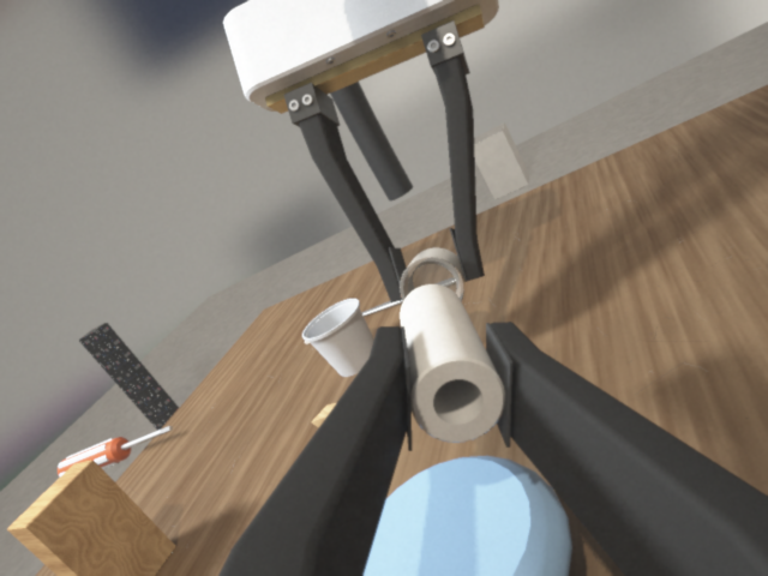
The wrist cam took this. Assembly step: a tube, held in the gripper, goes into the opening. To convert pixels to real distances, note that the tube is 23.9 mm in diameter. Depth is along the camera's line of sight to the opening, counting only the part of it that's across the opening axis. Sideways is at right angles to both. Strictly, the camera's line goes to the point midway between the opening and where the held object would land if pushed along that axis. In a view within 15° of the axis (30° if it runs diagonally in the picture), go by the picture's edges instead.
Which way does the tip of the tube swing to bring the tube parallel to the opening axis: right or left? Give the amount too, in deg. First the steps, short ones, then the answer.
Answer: Tip at (432, 315)
50 mm back along its center line: (449, 371)
If it were straight, that would be at (411, 369)
The difference has a component of 35.7 px right
At about 3.57 px/mm, that's 35.7 / 3.57 = 10.0 mm
Its rear end leans asin(10.0 / 50) = 12° that way, so its tip points left
Answer: right, 12°

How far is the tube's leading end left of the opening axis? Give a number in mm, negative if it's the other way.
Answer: -4.5

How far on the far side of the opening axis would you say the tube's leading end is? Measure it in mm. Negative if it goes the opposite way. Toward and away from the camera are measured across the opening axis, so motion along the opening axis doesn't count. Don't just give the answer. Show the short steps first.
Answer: Tip at (432, 315), opening at (431, 288)
Gap along the axis ≈ 68.4 mm
Pushed straight in, it lands at (448, 272)
Its miss has a component of 21.6 px toward the camera
Scale that way ≈ 1.94 px/mm
Offset = 21.6 / 1.94 = 11.1 mm
Answer: -11.1
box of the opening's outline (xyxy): [407, 264, 456, 312]
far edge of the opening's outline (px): (422, 310)
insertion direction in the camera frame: [0.20, -0.26, 0.94]
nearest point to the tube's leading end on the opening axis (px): (410, 336)
